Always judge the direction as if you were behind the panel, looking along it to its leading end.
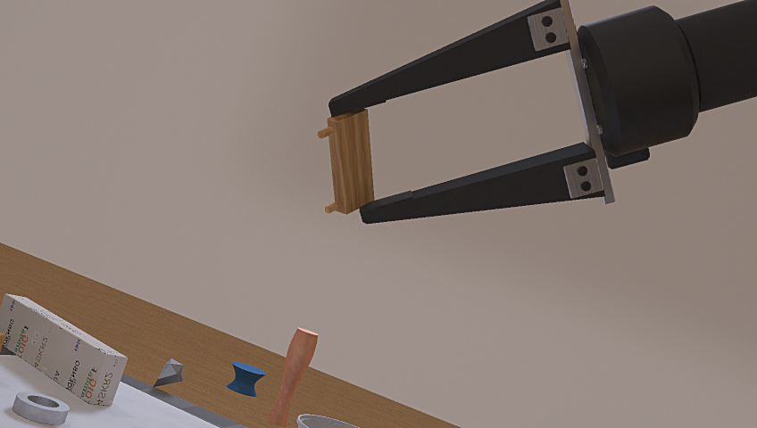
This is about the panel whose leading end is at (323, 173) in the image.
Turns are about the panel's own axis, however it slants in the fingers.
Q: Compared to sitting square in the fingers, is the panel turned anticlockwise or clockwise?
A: anticlockwise
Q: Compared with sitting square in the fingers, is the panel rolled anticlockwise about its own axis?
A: yes
